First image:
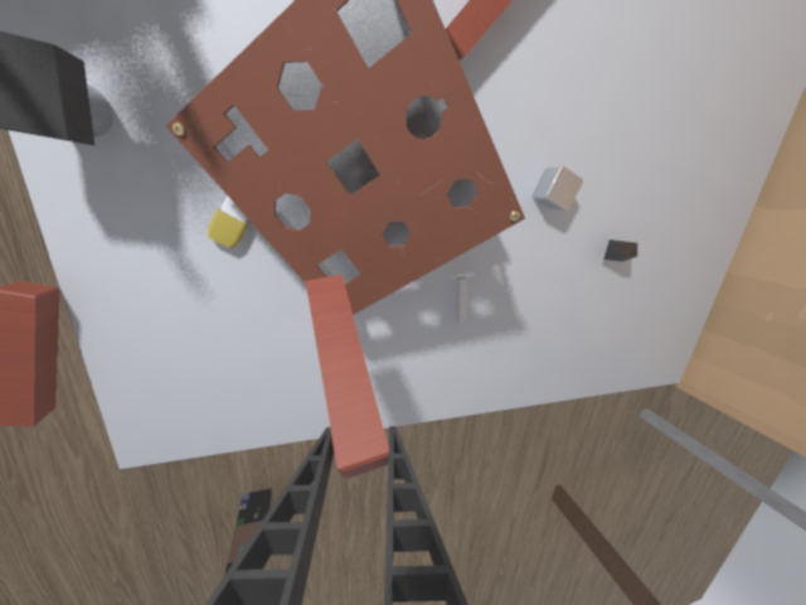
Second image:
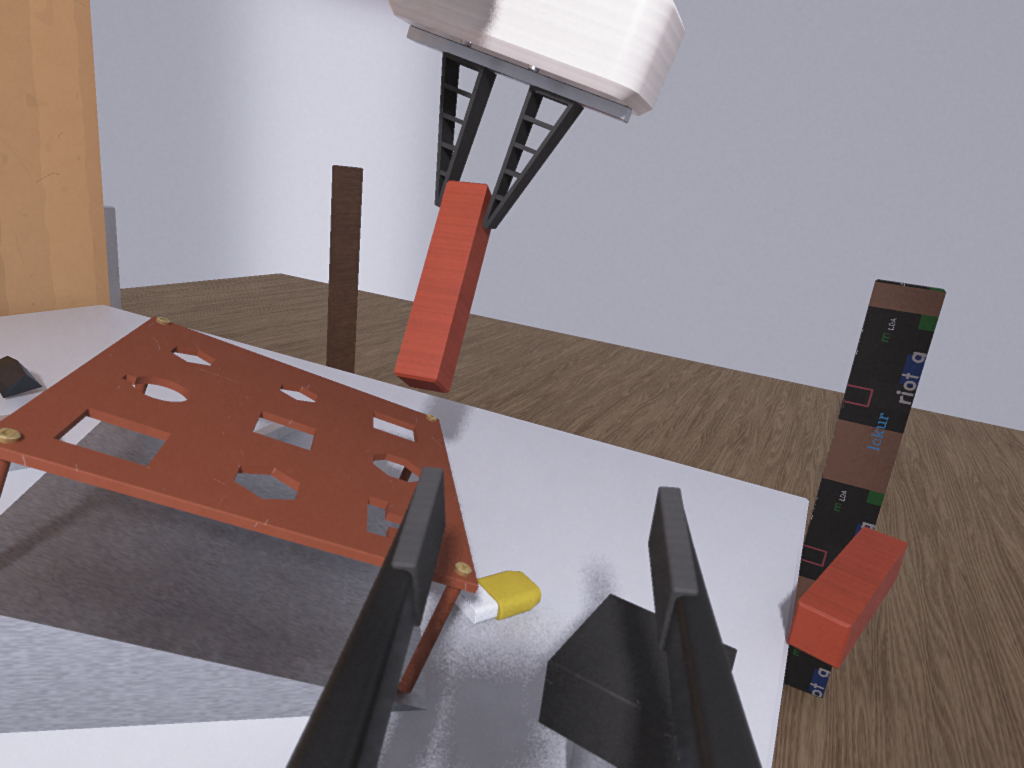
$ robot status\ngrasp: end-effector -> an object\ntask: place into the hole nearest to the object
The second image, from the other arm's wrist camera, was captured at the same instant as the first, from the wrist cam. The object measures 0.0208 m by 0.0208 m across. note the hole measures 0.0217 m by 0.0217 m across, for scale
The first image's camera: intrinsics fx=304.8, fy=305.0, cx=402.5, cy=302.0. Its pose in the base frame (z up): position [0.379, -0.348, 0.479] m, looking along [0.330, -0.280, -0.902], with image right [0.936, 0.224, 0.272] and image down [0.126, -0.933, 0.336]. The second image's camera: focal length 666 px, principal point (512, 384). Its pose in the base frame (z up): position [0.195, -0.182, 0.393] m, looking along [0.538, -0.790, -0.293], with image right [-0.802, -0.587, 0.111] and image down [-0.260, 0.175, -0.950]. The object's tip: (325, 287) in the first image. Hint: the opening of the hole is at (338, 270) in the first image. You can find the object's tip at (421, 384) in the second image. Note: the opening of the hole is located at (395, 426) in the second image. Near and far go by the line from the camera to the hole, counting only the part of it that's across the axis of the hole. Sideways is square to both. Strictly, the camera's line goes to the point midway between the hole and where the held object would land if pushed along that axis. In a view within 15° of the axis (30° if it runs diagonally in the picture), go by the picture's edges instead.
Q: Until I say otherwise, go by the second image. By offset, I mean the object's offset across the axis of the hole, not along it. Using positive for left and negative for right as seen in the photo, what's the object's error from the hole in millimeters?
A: -3 mm
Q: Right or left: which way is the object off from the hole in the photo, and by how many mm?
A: Right, 3 mm
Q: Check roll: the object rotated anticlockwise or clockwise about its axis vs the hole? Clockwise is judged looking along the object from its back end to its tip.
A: clockwise
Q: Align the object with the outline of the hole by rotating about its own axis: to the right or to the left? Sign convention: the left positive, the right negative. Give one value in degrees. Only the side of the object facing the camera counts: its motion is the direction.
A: -32
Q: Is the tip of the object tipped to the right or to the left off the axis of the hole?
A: right
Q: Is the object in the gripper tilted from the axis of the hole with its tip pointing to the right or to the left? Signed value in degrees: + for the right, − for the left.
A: 8
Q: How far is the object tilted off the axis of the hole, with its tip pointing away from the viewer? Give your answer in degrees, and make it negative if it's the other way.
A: -27
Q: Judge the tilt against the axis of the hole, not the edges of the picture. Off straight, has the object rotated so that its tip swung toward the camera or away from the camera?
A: Toward the camera
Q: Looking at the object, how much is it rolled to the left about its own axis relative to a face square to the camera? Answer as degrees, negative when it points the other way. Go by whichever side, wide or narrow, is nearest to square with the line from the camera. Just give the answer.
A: 22
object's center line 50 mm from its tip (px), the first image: (341, 359)
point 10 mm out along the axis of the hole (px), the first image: (335, 277)
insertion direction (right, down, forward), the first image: [0.00, -0.51, 0.86]
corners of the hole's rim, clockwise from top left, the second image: (373, 410), (415, 425), (418, 442), (373, 427)
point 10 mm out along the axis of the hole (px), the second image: (403, 407)
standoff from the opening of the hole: 24 mm
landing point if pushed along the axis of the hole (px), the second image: (401, 429)
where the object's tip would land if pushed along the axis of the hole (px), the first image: (333, 271)
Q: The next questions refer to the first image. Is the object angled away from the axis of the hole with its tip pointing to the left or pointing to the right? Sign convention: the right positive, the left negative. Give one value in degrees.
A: -26
